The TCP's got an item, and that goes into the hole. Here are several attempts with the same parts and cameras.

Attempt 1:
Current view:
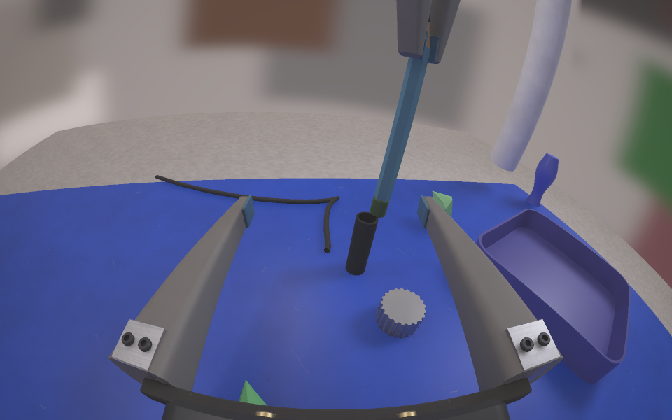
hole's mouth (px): (367, 217)

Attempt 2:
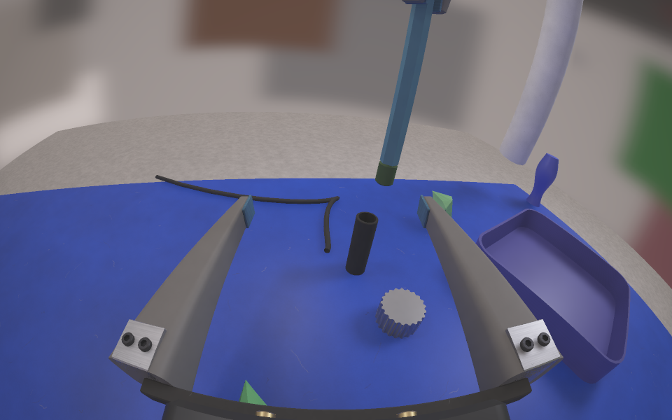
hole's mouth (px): (367, 217)

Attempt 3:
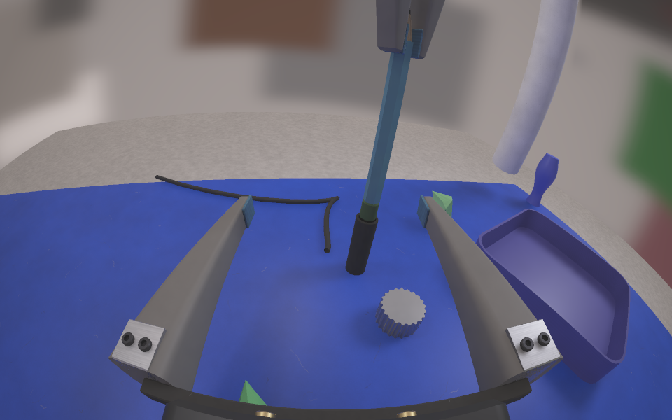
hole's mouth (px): (367, 217)

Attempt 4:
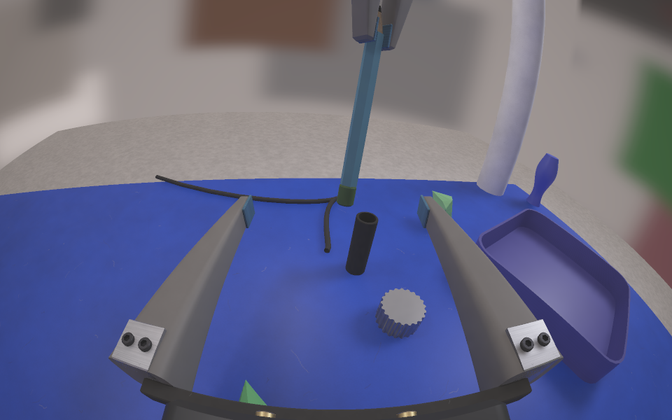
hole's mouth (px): (367, 217)

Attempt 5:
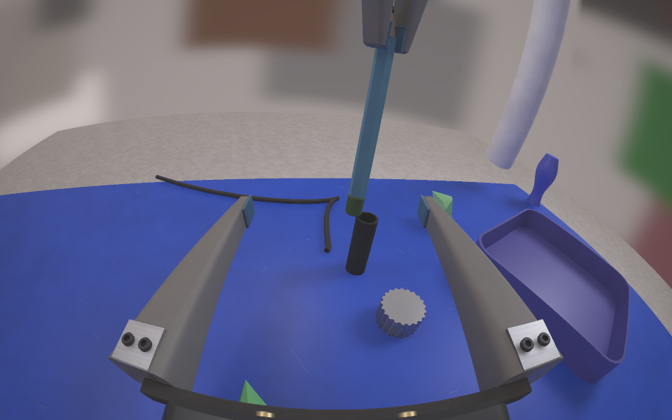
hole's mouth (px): (367, 217)

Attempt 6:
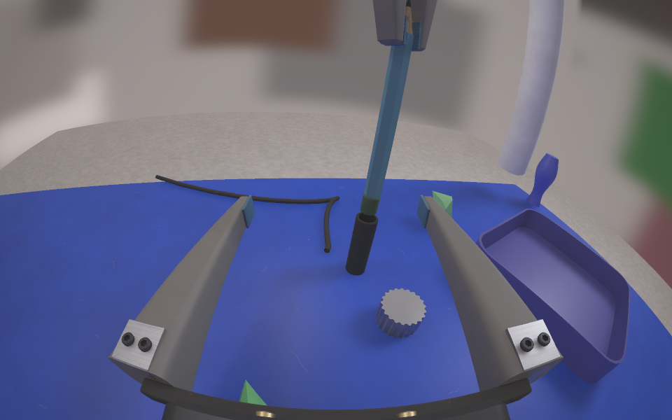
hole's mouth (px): (367, 217)

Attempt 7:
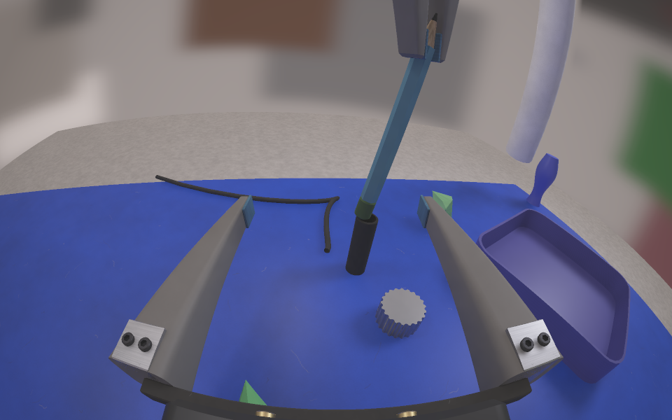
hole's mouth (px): (367, 217)

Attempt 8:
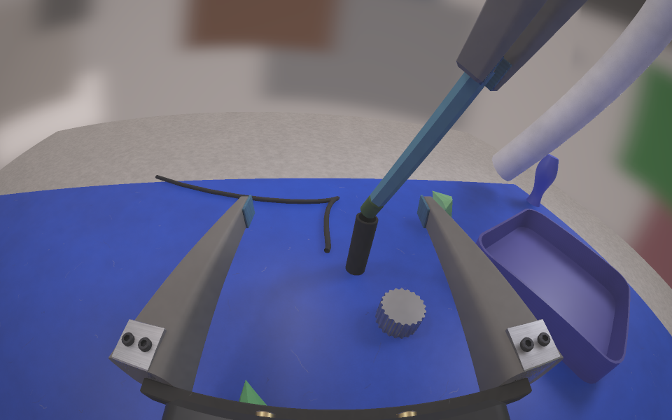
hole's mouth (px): (367, 217)
